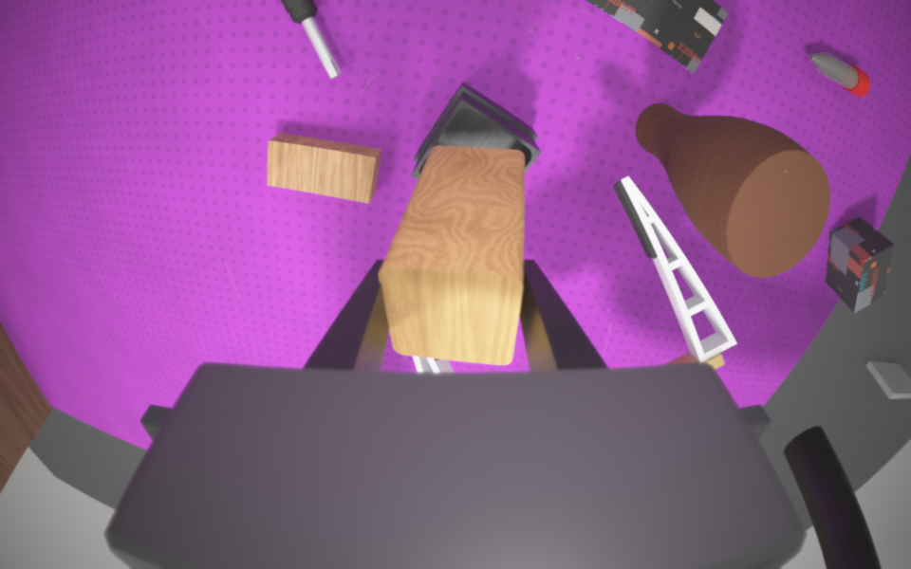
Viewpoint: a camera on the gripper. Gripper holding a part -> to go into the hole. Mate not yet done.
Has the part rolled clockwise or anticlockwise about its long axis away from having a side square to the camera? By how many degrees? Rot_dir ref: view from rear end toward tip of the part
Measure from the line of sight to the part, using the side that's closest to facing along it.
Anticlockwise, 9°
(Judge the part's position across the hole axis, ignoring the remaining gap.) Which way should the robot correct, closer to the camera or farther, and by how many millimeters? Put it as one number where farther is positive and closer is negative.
-2 mm
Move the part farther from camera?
No
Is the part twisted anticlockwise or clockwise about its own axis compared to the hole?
Anticlockwise
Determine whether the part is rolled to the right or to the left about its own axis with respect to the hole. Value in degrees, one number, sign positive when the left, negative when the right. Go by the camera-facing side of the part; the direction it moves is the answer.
33
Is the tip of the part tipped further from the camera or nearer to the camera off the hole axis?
Nearer
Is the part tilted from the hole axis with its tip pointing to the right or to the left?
Right
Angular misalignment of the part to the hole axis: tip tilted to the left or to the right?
Right
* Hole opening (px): (475, 163)
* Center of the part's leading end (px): (476, 188)
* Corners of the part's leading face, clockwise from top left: (430, 145), (525, 150), (518, 228), (434, 221)
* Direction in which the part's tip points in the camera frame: [0.14, -0.69, 0.71]
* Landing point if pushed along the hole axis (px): (476, 168)
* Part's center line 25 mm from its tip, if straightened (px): (477, 212)
